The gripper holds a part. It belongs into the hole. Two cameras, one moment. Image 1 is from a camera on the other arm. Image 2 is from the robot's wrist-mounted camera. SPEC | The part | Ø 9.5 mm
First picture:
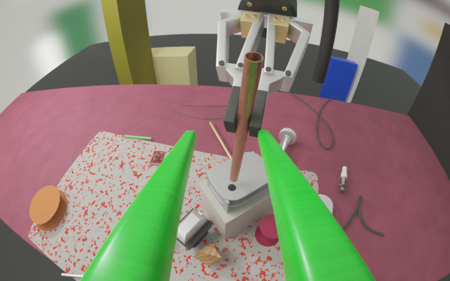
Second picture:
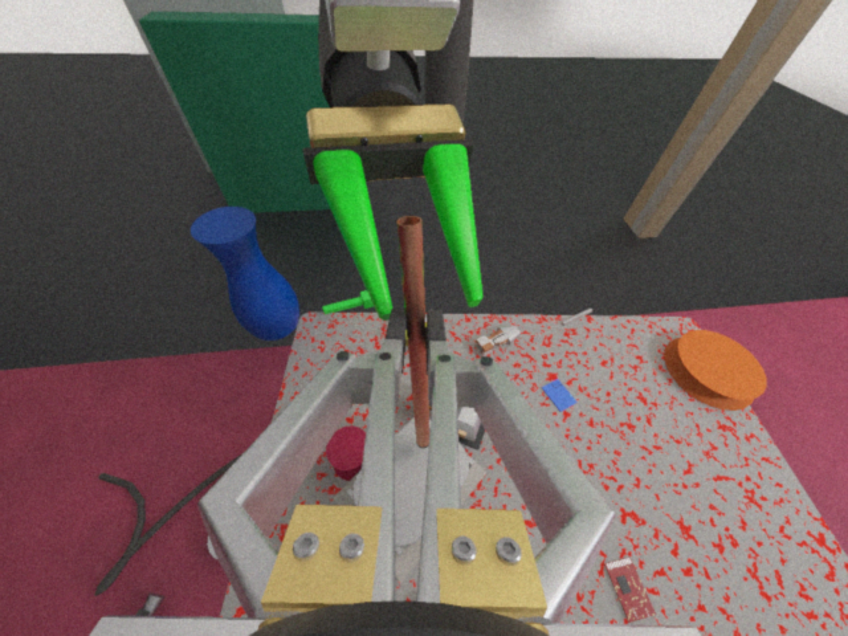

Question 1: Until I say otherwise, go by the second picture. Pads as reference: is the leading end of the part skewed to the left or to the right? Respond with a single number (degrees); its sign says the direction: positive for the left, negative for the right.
-4

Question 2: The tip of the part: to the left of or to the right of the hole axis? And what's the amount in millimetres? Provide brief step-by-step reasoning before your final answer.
Leading end at [423, 440], hole at [423, 441]
Gap along the axis ≈ 14.2 mm
Pushed straight in, it lands at [422, 446]
Its miss has a component of 0.1 px to the left
Scale that way ≈ 1.39 px/mm
Offset = 0.1 / 1.39 = 0.1 mm
Answer: Left, 0.1 mm

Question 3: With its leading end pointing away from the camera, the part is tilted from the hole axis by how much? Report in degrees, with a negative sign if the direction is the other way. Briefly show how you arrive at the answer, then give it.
Leading end at [423, 440]
50 mm back along its center line: [420, 395]
If it were straight, that would be at [426, 412]
The difference has a component of 17.3 px further from the camera
At about 1.65 px/mm, that's 17.3 / 1.65 = 10.5 mm
Its top leans asin(10.5 / 50) = 12° that way, so its leading end points nearer to the camera
Answer: -12

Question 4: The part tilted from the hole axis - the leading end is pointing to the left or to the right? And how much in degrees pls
Right, 6°

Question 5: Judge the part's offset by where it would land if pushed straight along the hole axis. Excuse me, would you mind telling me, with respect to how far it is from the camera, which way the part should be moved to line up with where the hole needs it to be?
Farther from the camera

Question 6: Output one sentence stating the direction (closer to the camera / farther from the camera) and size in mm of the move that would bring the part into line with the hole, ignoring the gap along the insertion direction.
Move it 3.8 mm farther from the camera.
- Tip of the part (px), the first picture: [233, 178]
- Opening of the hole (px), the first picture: [232, 187]
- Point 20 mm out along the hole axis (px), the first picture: [232, 177]
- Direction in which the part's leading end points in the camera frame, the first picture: [-0.03, 0.54, 0.84]
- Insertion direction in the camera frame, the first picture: [-0.01, 0.72, 0.70]
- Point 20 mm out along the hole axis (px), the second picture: [424, 432]
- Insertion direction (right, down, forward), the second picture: [-0.04, 0.61, 0.79]
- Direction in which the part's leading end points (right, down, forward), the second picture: [0.03, 0.77, 0.64]
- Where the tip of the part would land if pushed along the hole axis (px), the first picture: [233, 185]
